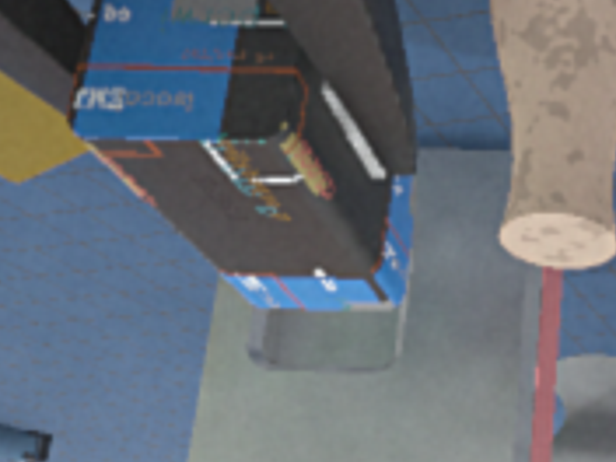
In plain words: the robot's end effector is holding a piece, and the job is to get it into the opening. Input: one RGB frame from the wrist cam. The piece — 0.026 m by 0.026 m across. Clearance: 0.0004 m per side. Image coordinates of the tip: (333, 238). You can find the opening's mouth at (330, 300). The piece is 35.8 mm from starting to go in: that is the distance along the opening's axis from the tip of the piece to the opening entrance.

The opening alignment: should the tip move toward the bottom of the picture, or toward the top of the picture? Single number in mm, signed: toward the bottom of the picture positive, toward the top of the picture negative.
-4
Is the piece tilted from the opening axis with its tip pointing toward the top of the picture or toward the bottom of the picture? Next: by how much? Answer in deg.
0°
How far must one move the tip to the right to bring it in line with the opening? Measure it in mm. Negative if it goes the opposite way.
-13
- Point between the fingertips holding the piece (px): (284, 162)
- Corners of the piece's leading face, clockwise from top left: (266, 167), (419, 171), (403, 311), (244, 307)
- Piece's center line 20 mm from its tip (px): (286, 174)
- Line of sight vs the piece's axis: 33°
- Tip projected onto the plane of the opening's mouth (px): (394, 321)
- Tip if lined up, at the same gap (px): (257, 213)
